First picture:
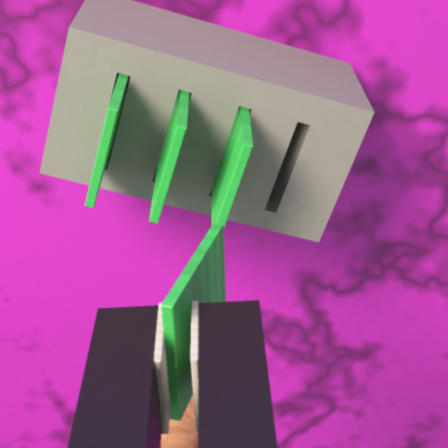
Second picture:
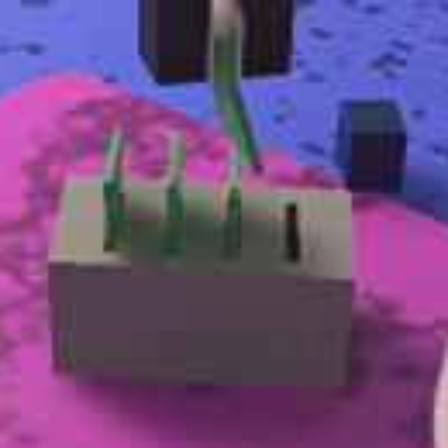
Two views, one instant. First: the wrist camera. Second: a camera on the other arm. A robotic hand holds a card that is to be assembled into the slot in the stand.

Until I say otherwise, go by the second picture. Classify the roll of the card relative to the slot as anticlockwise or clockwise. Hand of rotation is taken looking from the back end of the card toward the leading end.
anticlockwise
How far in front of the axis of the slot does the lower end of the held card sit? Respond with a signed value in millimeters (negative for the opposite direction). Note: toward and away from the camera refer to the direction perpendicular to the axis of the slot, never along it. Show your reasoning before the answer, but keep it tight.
The second picture: leading end at (243, 151), slot at (292, 231)
The first picture: leading end at (220, 274), slot at (286, 168)
Let g be the gap along the axis, d the offset away from the second picture's camera, and s the offset to the right in the second picture
s ≈ -12.6 mm
In the second picture it looks 16.7 mm out along the axis: 0.82 g + 0.57 d + 0.01 s = 16.7
In the first picture it looks 19.1 mm out along the axis: 0.47 g - 0.76 d + 0.45 s = 19.1
Solving: g = 30.2 mm, d = -13.9 mm
=> +13.9
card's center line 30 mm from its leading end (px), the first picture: (174, 358)
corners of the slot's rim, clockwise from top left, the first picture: (297, 121), (310, 125), (276, 213), (264, 210)
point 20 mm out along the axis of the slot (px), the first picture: (294, 211)
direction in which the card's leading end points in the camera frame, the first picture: [0.26, -0.38, 0.89]
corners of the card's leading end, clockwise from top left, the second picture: (223, 130), (232, 127), (264, 173), (255, 177)
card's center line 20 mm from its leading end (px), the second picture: (220, 74)
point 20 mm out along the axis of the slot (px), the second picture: (298, 161)
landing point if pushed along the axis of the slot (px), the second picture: (237, 261)
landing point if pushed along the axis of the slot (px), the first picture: (219, 202)
